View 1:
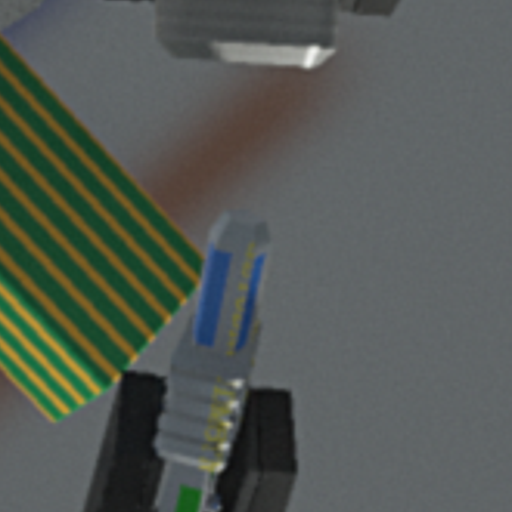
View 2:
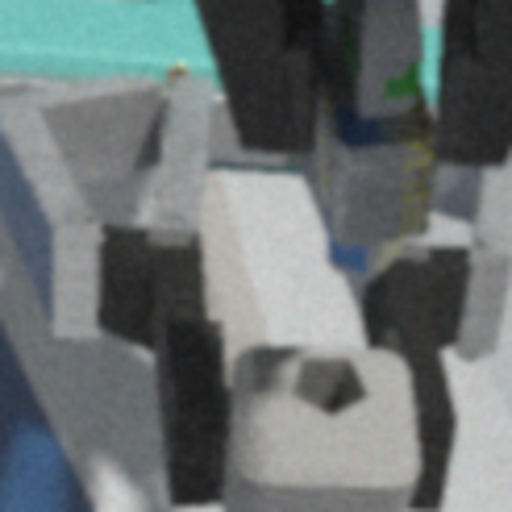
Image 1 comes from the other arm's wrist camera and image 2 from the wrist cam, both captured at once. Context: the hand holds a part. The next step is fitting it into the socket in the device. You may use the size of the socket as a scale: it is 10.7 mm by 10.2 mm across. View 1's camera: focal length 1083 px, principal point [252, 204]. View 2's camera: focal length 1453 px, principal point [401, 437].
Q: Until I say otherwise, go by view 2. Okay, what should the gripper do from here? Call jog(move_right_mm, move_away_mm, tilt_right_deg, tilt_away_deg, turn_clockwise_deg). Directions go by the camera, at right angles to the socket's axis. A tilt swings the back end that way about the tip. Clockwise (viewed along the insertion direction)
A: jog(-0.6, -1.6, 5, 11, 8)
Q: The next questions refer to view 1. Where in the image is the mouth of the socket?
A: [247, 60]
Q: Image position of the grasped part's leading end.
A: [244, 216]
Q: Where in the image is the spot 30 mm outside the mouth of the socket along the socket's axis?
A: [234, 270]
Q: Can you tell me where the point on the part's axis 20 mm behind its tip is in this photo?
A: [218, 342]
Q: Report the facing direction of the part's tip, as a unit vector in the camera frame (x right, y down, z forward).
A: [0.19, -0.93, -0.32]
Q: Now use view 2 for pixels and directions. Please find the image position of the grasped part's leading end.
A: [360, 264]
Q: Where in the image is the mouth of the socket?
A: [329, 384]
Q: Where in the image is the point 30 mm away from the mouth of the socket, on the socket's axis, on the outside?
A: [363, 225]
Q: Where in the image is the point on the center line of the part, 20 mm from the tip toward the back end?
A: [365, 162]
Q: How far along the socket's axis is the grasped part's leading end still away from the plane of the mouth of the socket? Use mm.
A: 22 mm
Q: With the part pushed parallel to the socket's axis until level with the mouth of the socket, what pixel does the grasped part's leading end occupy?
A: [335, 376]
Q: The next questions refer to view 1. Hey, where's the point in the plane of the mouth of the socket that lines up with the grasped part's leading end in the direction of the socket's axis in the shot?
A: [254, 61]
